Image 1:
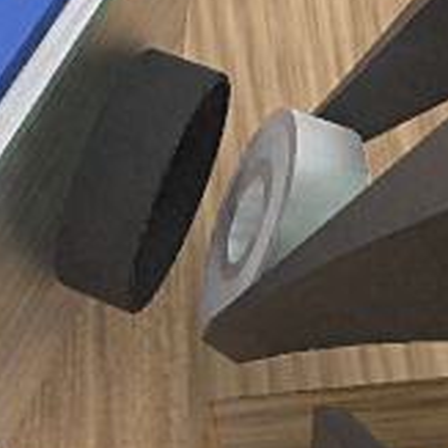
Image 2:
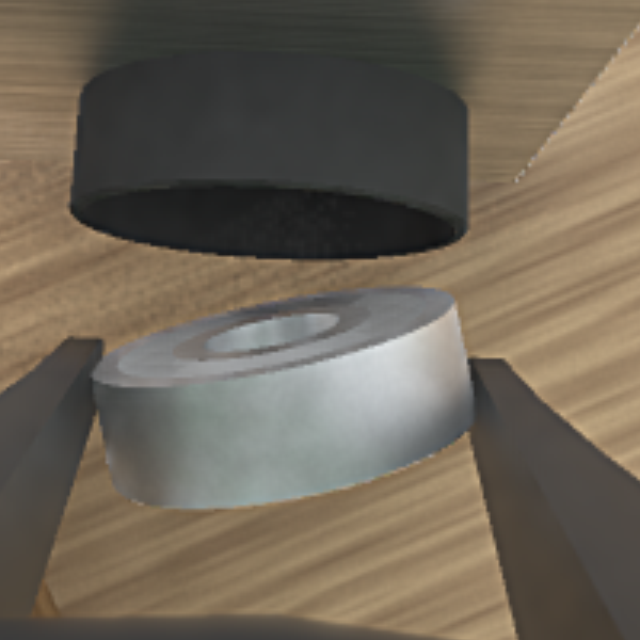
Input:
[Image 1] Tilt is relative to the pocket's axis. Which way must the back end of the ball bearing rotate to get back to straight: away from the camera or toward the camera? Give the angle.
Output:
Toward the camera, 21.8°
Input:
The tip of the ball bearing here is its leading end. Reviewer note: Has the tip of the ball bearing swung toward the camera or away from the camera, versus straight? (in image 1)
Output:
The tip has swung 21.8° toward the camera.
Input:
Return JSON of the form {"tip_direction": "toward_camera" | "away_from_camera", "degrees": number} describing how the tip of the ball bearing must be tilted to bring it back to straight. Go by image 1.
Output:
{"tip_direction": "away_from_camera", "degrees": 21.8}
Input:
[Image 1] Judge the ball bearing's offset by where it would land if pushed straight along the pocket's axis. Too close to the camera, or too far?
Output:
Too far.
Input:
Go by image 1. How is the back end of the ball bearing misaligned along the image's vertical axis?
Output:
Tilted up
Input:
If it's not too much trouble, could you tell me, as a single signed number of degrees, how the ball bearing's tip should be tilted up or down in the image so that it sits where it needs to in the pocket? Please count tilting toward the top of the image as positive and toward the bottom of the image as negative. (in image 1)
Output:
+2.5°
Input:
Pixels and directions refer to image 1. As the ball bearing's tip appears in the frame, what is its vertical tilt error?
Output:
Tip tilted down
